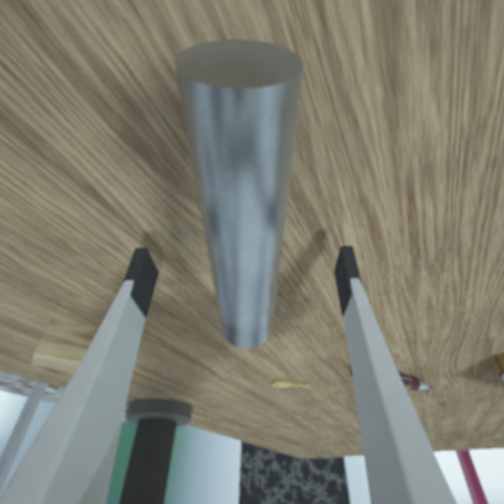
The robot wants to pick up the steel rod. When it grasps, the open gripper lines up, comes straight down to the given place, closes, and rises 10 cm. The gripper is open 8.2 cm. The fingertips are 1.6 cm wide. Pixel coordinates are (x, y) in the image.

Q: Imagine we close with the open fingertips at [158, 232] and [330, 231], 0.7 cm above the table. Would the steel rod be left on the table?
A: No.
